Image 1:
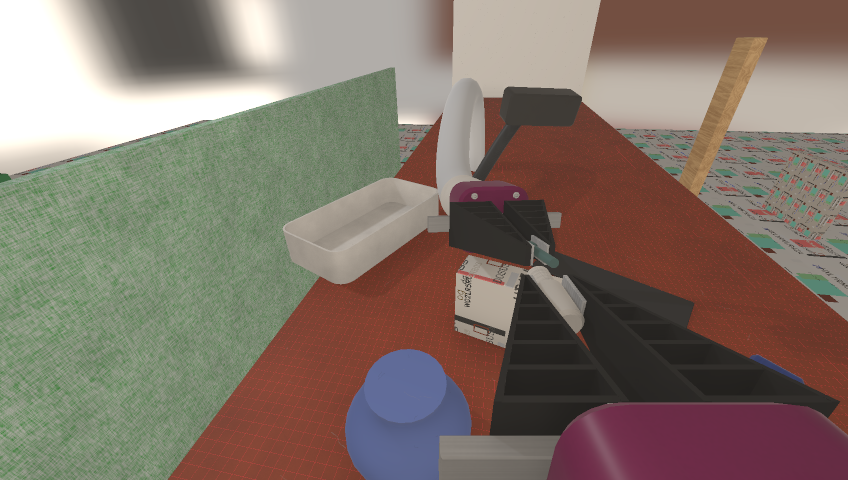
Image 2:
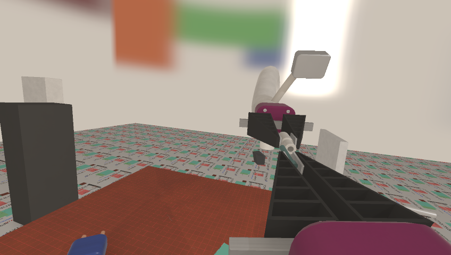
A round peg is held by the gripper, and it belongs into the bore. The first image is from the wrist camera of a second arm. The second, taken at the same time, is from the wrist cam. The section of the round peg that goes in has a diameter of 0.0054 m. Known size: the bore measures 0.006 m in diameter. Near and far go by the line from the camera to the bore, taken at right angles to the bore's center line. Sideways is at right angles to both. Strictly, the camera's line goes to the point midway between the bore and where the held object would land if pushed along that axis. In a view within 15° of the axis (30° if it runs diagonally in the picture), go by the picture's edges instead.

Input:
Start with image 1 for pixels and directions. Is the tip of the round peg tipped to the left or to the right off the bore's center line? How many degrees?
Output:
11° right
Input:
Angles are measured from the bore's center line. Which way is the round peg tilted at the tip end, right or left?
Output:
Right
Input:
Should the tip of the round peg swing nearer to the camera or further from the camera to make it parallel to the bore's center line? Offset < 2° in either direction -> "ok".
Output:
Further
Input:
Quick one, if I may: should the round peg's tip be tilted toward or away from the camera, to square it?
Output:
Away
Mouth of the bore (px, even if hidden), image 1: x=537, y=275
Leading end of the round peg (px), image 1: x=554, y=263
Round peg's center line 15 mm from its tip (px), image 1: x=540, y=254
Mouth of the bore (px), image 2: x=290, y=149
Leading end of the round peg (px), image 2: x=282, y=147
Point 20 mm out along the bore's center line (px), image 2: x=296, y=157
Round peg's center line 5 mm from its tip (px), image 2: x=283, y=150
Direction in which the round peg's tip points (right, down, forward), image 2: [-0.02, -0.42, 0.91]
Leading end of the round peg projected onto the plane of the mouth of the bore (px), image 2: x=280, y=145
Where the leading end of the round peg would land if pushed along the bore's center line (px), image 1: x=558, y=268
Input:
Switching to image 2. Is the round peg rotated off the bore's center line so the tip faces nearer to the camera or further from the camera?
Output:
Nearer
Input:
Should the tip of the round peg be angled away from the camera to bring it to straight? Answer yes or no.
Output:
yes
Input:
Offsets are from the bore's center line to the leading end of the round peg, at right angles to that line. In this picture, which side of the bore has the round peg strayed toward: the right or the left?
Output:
It has strayed toward the left.
